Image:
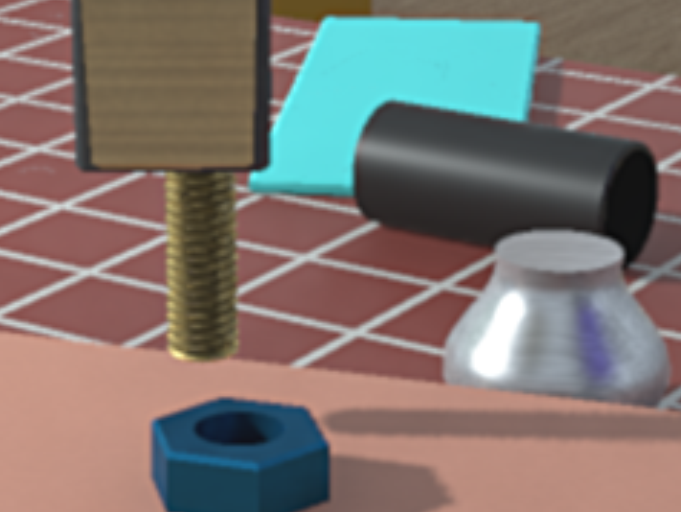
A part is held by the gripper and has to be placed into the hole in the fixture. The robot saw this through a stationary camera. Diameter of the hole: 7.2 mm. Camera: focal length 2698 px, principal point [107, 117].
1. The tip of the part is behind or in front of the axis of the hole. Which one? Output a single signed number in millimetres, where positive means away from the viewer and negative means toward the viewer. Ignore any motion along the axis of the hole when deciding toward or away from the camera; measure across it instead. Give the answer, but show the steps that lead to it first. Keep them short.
Tip at [203, 350], hole at [239, 428]
Gap along the axis ≈ 1.1 mm
Pushed straight in, it lands at [203, 363]
Its miss has a component of 65.7 px away from the viewer
Scale that way ≈ 4.62 px/mm
Offset = 65.7 / 4.62 = 14.2 mm
Answer: 14.2
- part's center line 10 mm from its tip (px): [201, 236]
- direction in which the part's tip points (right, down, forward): [0.03, 0.95, 0.31]
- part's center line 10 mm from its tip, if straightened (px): [201, 235]
